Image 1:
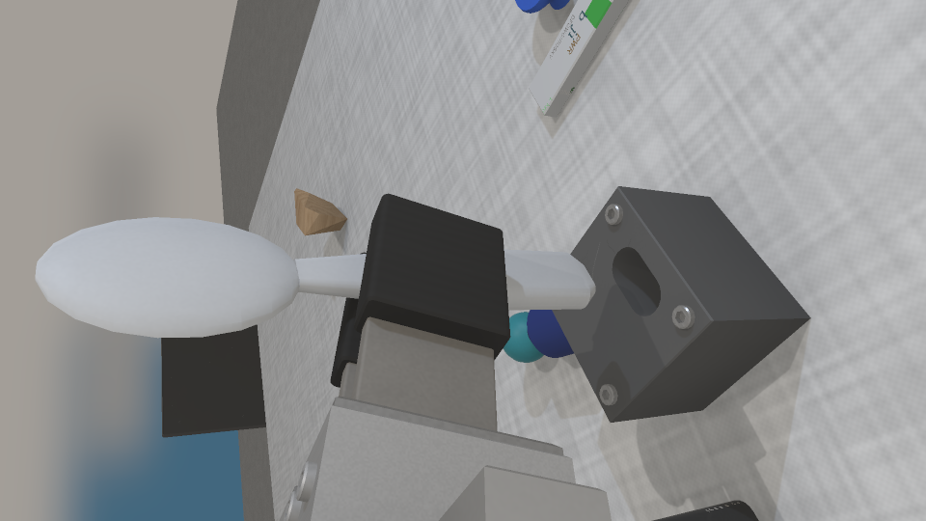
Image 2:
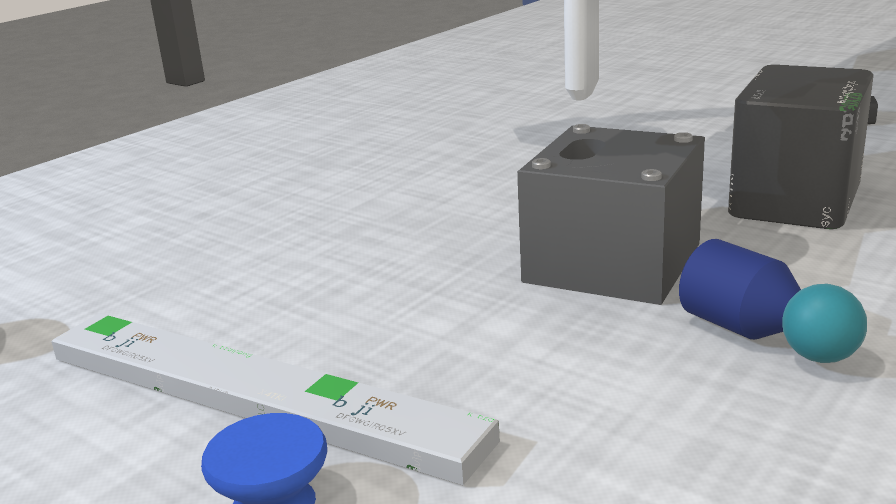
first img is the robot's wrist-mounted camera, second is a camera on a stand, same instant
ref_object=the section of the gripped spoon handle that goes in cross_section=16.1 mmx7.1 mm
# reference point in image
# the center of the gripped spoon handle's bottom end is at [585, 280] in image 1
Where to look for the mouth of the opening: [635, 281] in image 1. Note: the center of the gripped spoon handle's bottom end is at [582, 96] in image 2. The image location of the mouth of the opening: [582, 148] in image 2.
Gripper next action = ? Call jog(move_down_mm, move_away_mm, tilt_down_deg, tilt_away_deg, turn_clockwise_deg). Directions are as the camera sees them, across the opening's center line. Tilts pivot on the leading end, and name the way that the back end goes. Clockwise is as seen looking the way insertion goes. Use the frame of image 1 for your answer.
jog(0.0, 0.0, 0, 0, 0)
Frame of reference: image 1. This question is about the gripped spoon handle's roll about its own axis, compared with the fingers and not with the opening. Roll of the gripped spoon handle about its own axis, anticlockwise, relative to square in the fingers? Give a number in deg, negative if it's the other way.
0
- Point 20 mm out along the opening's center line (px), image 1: [575, 280]
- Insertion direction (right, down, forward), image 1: [0.87, 0.03, 0.49]
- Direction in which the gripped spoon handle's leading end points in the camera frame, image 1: [0.87, 0.03, 0.49]
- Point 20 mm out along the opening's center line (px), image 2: [582, 86]
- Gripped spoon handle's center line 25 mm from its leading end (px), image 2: [581, 13]
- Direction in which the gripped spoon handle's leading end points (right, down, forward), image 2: [0.06, 0.90, 0.42]
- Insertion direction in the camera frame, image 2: [0.06, 0.90, 0.42]
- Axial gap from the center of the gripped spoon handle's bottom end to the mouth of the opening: 17 mm
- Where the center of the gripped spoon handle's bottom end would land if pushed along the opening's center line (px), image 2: [582, 148]
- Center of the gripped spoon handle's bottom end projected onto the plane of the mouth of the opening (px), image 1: [635, 281]
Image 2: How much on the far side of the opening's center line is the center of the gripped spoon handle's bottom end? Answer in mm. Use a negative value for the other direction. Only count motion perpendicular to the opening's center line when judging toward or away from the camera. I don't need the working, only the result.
0
